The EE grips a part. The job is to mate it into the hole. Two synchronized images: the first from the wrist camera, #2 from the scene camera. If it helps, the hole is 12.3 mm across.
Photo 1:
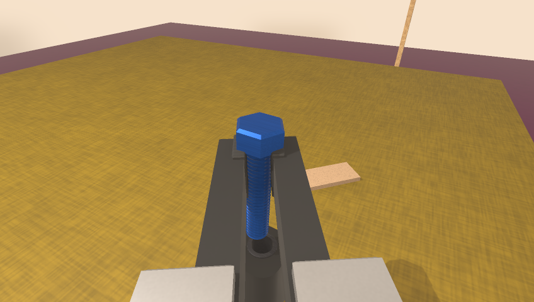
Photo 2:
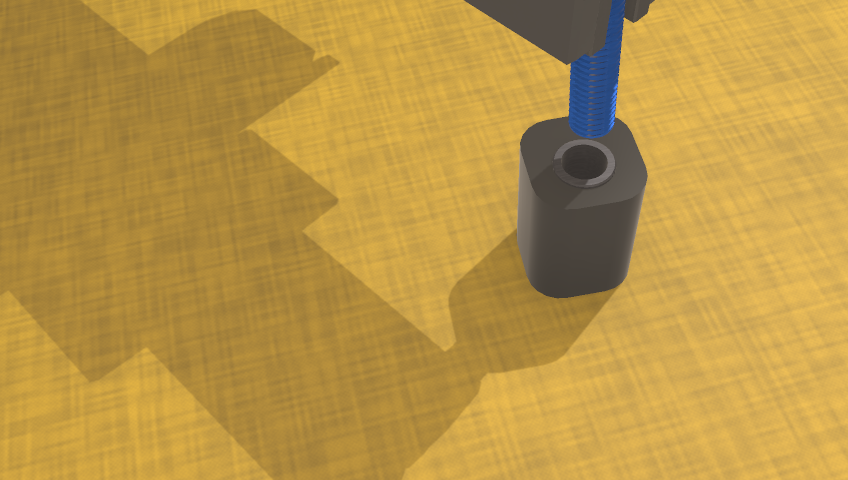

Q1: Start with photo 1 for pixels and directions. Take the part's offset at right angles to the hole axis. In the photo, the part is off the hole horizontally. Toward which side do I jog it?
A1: The right side

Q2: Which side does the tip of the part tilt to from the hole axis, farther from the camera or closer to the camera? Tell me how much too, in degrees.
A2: 1.4 degrees farther

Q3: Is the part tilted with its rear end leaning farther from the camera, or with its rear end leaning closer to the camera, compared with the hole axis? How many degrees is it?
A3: 1.4 degrees closer

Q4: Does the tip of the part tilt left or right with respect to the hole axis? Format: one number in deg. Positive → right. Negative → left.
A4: -2.0

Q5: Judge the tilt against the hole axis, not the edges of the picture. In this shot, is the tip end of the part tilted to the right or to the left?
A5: It's tilted to the left.

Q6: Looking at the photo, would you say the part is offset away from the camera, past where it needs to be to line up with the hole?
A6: No

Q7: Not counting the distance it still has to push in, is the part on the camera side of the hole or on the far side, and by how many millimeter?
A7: On the camera side, 1.3 mm.
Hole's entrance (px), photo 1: (262, 244)
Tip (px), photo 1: (257, 231)
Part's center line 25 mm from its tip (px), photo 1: (258, 196)
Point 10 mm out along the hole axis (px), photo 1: (262, 231)
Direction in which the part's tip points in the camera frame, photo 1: [-0.04, 0.82, 0.56]
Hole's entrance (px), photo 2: (584, 161)
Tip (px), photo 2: (591, 122)
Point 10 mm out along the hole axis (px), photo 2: (587, 136)
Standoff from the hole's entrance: 12.2 mm
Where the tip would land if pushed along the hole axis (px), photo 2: (587, 153)
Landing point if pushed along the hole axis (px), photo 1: (257, 246)
